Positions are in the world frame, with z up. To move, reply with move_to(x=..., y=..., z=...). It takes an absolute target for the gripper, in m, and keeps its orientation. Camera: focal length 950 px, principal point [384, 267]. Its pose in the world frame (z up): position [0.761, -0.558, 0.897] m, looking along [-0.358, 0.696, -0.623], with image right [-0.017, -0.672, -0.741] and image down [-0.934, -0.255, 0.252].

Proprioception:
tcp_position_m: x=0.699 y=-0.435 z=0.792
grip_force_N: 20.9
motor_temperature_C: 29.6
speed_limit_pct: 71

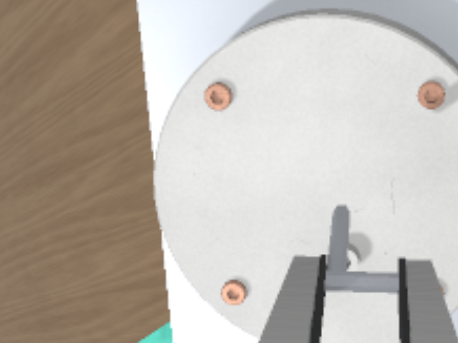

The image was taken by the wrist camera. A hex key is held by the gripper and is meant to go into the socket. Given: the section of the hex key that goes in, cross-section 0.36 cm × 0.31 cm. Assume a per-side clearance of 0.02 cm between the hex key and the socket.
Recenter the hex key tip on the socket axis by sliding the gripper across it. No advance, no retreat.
move_to(x=0.679, y=-0.433, z=0.794)

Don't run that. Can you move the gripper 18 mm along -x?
move_to(x=0.681, y=-0.435, z=0.792)
